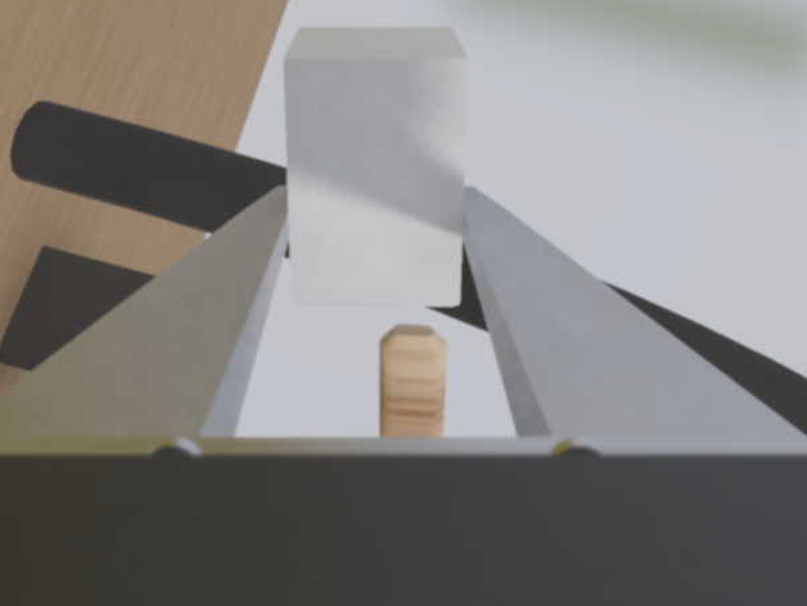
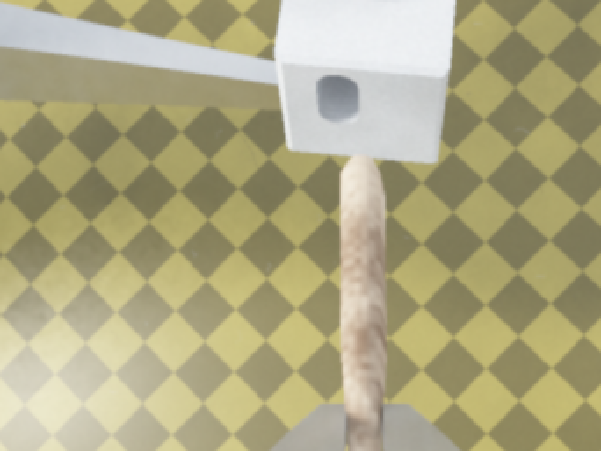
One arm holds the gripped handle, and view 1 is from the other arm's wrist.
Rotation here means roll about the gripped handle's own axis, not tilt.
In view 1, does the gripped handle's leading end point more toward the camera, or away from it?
Toward
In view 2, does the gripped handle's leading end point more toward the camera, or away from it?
Away
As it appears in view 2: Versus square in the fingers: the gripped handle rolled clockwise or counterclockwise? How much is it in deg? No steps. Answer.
6° counterclockwise
